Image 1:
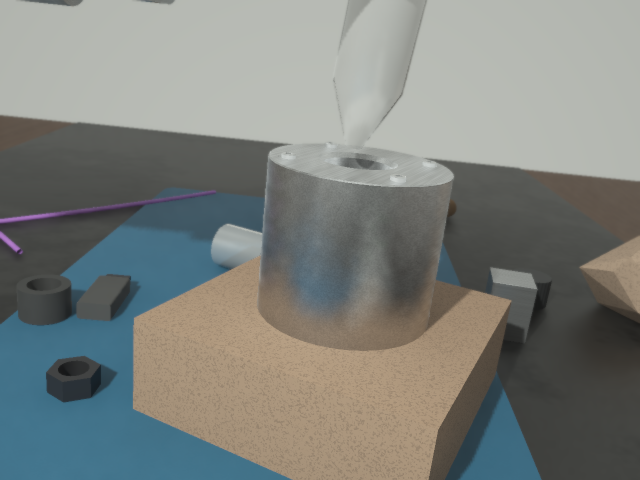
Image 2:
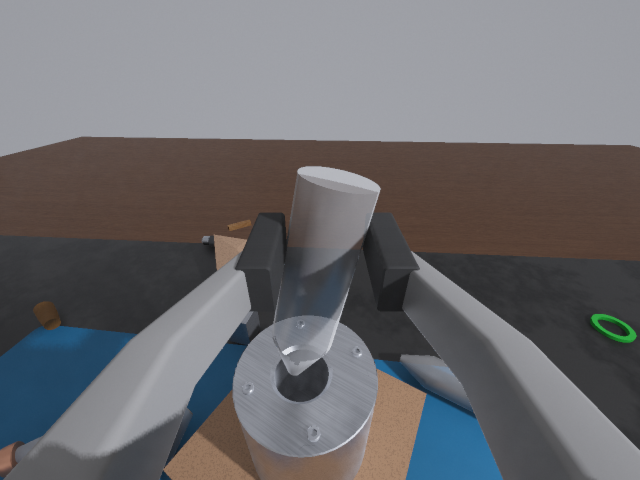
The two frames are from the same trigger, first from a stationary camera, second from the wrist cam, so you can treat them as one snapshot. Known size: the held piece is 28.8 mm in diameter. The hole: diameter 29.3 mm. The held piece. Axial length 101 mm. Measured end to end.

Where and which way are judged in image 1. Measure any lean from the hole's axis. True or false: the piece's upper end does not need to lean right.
true
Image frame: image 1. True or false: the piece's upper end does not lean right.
false
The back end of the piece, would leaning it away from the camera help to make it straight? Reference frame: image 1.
Yes
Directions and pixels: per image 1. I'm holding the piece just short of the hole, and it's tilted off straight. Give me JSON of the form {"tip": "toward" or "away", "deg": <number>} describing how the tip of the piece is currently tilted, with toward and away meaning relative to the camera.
{"tip": "away", "deg": 11}
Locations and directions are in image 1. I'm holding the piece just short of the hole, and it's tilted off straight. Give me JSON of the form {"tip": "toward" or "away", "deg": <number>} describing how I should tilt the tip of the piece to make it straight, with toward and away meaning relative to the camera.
{"tip": "toward", "deg": 11}
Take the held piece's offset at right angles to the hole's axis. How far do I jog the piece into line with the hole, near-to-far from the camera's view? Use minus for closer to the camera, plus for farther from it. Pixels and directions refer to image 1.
-3.0 mm
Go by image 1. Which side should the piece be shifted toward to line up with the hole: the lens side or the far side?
the lens side
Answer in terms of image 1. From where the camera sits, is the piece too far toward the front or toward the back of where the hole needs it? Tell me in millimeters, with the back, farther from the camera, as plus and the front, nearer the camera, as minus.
+3.0 mm
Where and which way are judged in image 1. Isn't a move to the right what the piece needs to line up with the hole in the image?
Yes
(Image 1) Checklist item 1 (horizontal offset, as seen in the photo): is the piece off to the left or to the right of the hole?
Left
